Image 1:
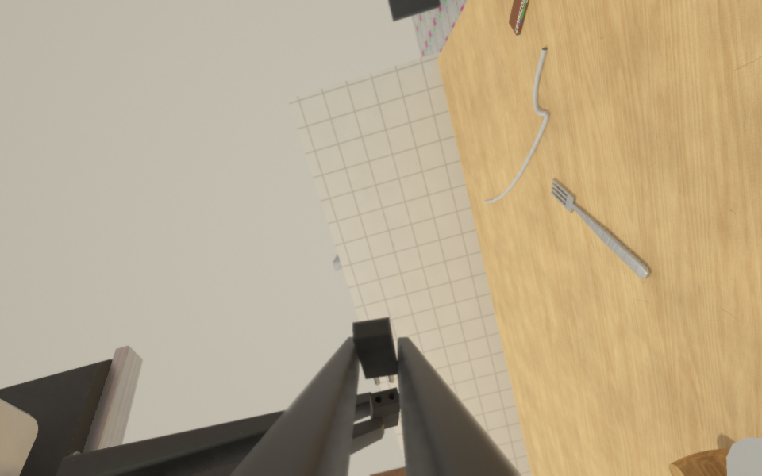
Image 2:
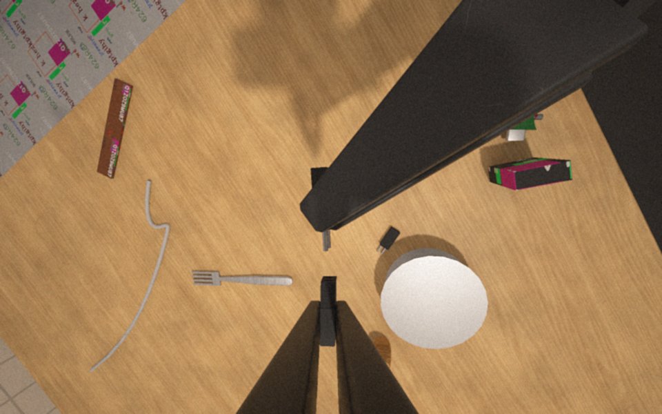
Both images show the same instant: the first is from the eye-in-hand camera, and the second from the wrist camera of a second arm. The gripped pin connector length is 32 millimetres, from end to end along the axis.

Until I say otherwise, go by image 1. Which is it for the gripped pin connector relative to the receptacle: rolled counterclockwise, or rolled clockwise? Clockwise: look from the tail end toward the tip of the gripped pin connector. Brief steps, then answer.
Across its tip, its midline runs from (375, 382) to (394, 380)
Matched to the receptacle, that would run from (375, 384) to (394, 378)
So it's rolled about 9° clockwise
=> clockwise
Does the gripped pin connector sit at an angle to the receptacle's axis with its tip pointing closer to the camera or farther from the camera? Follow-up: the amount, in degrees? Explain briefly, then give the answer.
Tip at (384, 381)
30 mm back along its center line: (372, 331)
If it were straight, that would be at (386, 333)
The difference has a component of 1.9 px farther from the camera
At about 2.98 px/mm, that's 1.9 / 2.98 = 0.6 mm
Its tail end leans asin(0.6 / 30) = 1° that way, so its tip points closer to the camera
=> 1° closer
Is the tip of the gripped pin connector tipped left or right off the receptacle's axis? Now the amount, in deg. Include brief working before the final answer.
Tip at (384, 381)
30 mm back along its center line: (372, 331)
If it were straight, that would be at (386, 333)
The difference has a component of 14.4 px left
At about 3.4 px/mm, that's 14.4 / 3.4 = 4.2 mm
Its tail end leans asin(4.2 / 30) = 8° that way, so its tip points right
=> 8° right
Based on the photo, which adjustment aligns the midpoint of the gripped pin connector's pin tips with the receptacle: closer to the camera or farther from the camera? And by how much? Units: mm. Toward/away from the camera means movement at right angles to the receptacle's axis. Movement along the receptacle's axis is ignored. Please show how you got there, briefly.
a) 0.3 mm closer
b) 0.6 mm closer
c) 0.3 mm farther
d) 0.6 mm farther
Image 1: tip at (384, 381), receptacle at (385, 397)
Image 2: tip at (327, 249), receptacle at (328, 278)
Let g be the gap along the axis, d the offset away from image 1's camera, and s the offset to the right in image 1
s ≈ -0.5 mm
In image 1 it looks 5.1 mm out along the axis: 0.39 g + 0.92 d = 5.1
In image 2 it looks 11.4 mm out along the axis: 0.98 g + 0.08 d + 0.2 s = 11.4
Solving: g = 11.7 mm, d = 0.6 mm
=> b
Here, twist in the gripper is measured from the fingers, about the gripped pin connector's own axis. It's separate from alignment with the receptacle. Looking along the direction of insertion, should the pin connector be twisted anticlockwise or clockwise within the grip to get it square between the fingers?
clockwise
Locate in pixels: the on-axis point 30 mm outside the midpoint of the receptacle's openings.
(387, 356)
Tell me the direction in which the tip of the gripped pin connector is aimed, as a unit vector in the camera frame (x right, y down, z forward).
[0.13, 0.77, 0.62]
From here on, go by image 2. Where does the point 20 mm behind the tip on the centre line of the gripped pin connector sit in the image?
(324, 199)
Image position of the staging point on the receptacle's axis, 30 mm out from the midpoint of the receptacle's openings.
(329, 203)
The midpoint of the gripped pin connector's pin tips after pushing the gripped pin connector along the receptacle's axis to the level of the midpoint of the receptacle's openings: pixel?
(327, 278)
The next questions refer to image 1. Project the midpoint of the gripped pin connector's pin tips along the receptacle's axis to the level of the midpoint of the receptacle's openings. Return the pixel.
(384, 395)
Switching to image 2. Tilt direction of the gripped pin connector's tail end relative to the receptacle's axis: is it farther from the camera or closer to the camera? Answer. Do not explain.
closer
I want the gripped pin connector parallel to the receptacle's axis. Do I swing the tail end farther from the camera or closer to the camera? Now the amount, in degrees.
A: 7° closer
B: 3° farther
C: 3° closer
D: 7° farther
D
